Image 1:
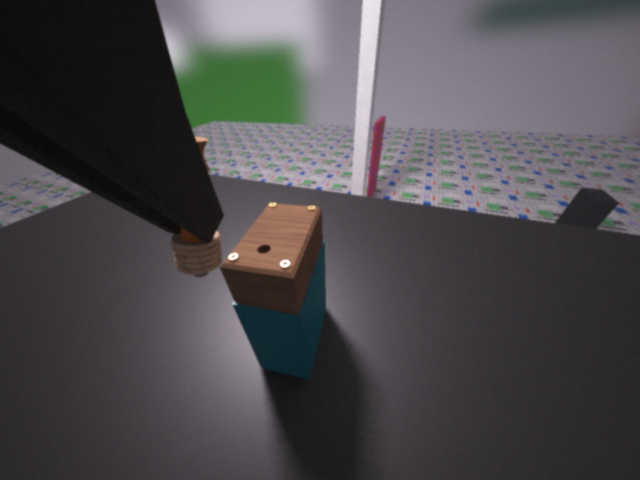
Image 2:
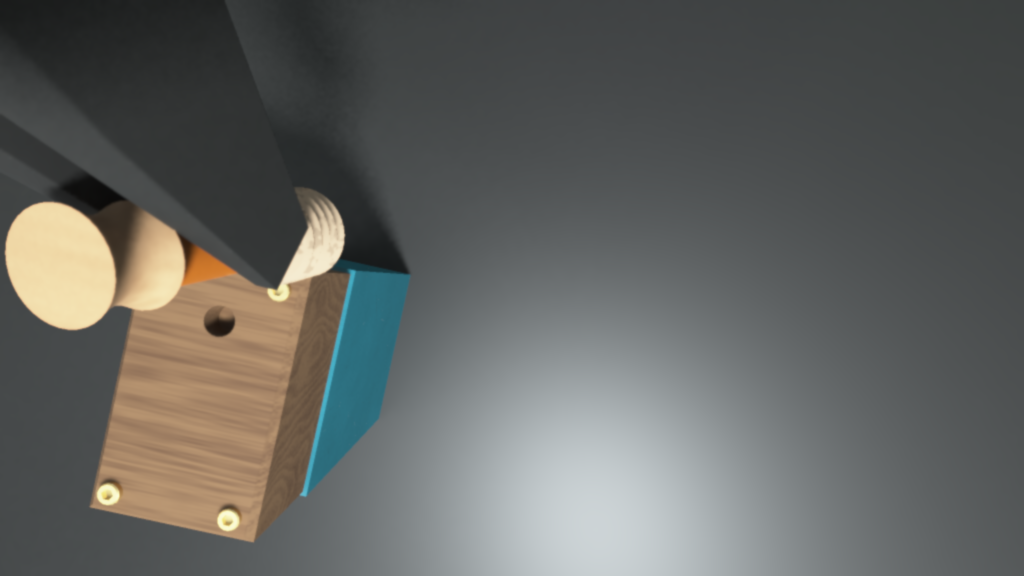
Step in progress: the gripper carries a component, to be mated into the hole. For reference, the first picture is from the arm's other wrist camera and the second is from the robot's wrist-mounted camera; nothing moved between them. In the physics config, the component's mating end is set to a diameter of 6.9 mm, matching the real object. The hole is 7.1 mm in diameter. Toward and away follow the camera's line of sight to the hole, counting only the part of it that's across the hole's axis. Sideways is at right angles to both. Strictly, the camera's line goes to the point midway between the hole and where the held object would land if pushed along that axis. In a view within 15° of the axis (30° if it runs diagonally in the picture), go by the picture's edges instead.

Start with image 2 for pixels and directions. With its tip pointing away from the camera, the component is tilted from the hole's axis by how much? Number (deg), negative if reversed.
-10
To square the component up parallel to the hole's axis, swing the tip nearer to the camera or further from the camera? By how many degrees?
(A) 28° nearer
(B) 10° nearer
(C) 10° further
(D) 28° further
C
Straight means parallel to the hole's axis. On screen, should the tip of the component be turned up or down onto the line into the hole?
down
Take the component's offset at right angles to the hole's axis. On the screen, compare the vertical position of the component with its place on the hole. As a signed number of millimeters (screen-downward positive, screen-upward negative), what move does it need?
+21 mm
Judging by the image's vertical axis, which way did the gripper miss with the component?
Up
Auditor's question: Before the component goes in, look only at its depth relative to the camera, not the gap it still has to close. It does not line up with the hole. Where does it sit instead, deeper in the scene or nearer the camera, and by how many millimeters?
Nearer the camera, 23 mm
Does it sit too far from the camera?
No.
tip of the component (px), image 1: [201, 272]
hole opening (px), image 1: [263, 248]
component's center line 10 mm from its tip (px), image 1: [198, 254]
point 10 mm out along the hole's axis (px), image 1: [260, 233]
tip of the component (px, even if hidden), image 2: [318, 230]
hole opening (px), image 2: [219, 321]
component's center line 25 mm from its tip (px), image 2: [241, 241]
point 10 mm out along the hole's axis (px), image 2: [192, 324]
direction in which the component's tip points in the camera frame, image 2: [0.17, -0.18, 0.97]
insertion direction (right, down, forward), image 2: [-0.01, -0.01, 1.00]
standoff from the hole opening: 0.4 cm
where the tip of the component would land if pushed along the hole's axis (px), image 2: [325, 232]
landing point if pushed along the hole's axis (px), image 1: [204, 278]
